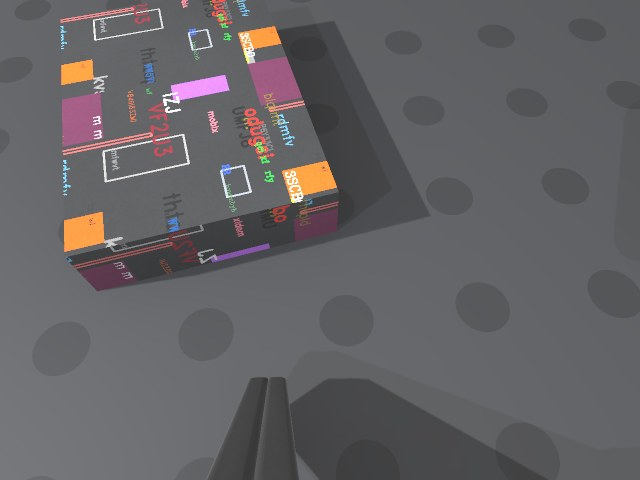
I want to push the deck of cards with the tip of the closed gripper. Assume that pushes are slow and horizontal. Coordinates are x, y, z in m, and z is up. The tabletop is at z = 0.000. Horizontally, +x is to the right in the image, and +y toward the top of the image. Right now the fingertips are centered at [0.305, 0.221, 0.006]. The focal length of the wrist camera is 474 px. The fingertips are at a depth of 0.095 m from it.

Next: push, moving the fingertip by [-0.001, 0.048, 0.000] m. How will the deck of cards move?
It slides, and turns counterclockwise by about 10° (seen from above).

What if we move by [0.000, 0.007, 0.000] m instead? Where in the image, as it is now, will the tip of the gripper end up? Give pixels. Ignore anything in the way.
[271, 361]

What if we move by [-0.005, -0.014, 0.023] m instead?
[216, 458]

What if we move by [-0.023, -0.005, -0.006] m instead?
[157, 430]

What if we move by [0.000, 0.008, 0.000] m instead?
[271, 357]
